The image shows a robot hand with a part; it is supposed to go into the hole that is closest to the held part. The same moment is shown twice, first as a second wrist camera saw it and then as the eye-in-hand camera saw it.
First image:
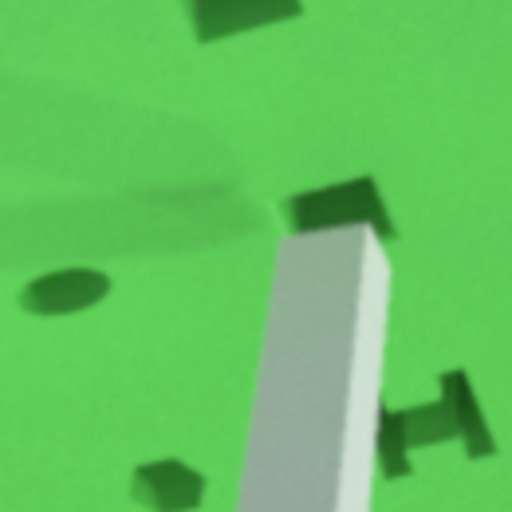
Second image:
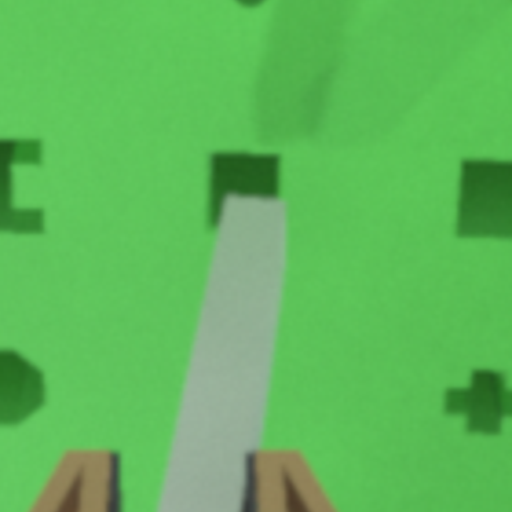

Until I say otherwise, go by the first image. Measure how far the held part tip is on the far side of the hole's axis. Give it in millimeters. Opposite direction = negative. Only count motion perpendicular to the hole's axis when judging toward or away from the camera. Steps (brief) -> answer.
The first image: tip at [335, 248], hole at [334, 220]
The second image: tip at [255, 232], hole at [245, 192]
Let g be the gap along the axis, d the offset away from the first image's camera, and s the offset to the right in the first image
s ≈ 0.1 mm
In the first image it looks 2.1 mm out along the axis: 0.63 g + 0.78 d = 2.1
In the second image it looks 3.2 mm out along the axis: 0.62 g - 0.27 d + 0.73 s = 3.2
Solving: g = 4.6 mm, d = -1.0 mm
=> -1.0
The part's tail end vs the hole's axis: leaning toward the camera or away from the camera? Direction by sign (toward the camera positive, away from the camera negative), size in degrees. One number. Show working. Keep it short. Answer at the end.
If it were straight, the part would be seen about 40° from end-on
It's seen about 49° from end-on
Its tail end leans 49 - 40 = 9° away from the camera, so its tip points toward the camera
=> -9
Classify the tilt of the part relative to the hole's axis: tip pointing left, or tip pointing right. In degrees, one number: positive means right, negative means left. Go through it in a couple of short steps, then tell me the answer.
Tip at [335, 248]
20 mm back along its center line: [307, 476]
If it were straight, that would be at [336, 448]
The difference has a component of 28.8 px left
At about 15.01 px/mm, that's 28.8 / 15.01 = 1.9 mm
Its tail end leans asin(1.9 / 20) = 5° that way, so its tip points right
=> 5
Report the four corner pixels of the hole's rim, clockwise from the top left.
[273, 203], [370, 177], [395, 236], [299, 261]
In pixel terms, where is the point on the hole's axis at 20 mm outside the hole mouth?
[334, 407]
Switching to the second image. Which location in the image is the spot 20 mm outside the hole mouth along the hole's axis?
[245, 360]
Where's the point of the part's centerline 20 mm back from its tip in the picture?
[230, 379]
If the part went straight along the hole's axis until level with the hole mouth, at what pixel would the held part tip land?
[255, 197]
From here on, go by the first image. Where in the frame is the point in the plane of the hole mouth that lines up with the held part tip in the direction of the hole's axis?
[335, 209]
